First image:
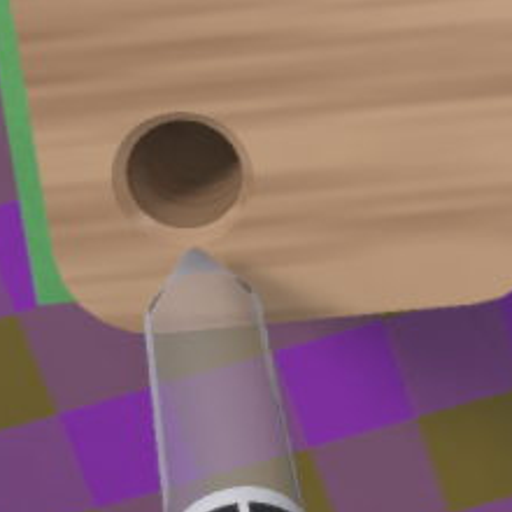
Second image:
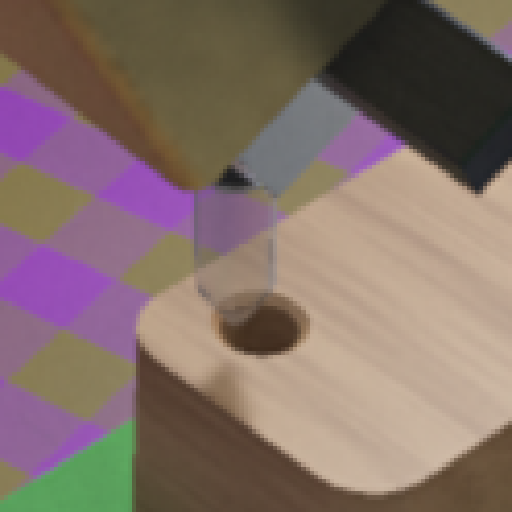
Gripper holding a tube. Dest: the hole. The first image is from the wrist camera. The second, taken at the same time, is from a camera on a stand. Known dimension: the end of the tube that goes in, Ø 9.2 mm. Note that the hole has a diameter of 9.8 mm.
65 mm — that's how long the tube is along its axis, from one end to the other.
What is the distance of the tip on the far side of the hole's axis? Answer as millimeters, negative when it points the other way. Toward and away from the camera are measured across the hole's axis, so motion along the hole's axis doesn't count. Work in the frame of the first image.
5
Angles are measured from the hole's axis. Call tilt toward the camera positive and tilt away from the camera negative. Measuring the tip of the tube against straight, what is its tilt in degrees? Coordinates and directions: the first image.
+8°
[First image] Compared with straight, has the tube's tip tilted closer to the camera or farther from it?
Closer to the camera.
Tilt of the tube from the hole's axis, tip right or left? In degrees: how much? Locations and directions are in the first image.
Left, 14°
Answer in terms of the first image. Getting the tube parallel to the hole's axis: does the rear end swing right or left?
Left
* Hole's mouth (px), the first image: (182, 179)
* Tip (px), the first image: (194, 259)
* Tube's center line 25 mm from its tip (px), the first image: (226, 467)
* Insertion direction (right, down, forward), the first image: [-0.01, -0.28, 0.96]
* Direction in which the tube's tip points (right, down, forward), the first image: [-0.20, -0.46, 0.86]
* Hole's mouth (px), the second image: (260, 323)
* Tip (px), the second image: (234, 317)
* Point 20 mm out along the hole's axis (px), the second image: (267, 194)
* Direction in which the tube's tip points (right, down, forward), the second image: [0.11, 0.60, 0.79]
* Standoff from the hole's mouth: 5 mm
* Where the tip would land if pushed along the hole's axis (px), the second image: (233, 346)
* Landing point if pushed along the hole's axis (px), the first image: (200, 237)
